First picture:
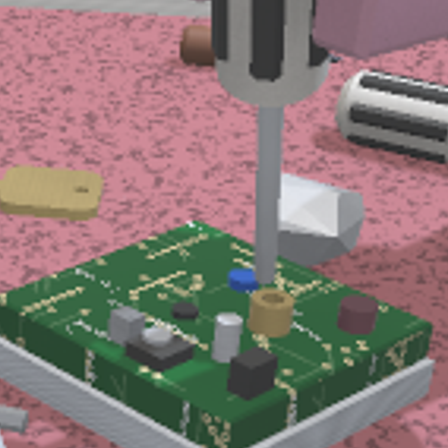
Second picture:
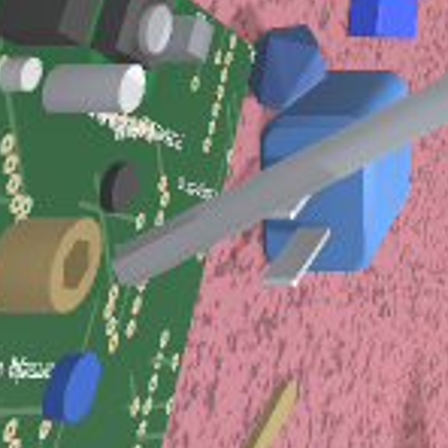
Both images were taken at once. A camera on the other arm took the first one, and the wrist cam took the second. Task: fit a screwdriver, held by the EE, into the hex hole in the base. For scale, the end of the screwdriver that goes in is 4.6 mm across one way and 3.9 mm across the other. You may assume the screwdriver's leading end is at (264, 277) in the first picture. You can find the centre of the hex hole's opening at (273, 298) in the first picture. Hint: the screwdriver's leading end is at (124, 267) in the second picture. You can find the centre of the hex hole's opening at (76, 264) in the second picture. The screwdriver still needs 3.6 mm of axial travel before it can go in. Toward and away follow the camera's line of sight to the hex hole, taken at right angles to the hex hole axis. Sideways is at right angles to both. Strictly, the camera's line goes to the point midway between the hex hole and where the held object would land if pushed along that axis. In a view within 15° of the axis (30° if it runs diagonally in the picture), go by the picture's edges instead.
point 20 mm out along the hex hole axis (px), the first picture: (287, 206)
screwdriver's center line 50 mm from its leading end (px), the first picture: (271, 99)
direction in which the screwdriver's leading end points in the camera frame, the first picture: [0.13, 0.49, 0.86]
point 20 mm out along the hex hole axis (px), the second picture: (269, 264)
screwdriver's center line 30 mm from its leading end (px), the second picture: (379, 133)
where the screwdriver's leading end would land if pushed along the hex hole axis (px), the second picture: (90, 267)
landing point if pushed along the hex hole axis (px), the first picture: (262, 293)
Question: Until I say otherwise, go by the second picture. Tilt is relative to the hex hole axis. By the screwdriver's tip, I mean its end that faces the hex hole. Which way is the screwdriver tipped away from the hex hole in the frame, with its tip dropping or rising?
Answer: dropping
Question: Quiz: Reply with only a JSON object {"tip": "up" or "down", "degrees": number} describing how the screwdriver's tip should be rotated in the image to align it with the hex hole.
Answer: {"tip": "up", "degrees": 25}
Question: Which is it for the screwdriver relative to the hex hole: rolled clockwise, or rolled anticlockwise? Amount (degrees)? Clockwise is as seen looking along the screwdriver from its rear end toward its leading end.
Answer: Hard to tell from this view: probably between 24 degrees clockwise and 5 degrees anticlockwise. A closer look or another angle would help.
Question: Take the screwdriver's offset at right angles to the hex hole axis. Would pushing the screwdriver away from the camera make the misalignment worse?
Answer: Yes
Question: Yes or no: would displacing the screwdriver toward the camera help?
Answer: Yes
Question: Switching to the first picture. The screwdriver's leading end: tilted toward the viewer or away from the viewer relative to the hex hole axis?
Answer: away
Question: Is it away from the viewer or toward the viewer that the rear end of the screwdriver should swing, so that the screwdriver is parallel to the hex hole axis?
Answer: away
